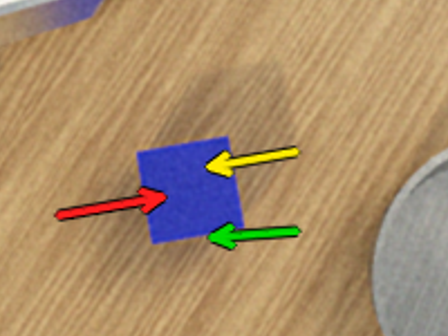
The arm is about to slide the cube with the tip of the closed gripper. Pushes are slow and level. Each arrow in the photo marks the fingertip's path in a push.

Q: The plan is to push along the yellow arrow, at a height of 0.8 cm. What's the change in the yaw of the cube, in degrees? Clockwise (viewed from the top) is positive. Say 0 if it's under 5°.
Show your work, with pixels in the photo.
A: The push goes from [295, 151] to [210, 166].
In the photo, it goes mostly left.
The center of mass is at [189, 191].
The push's line passes above the center of mass.
Pushing left, above the center of mass, turns it counterclockwise.
Answer: -14
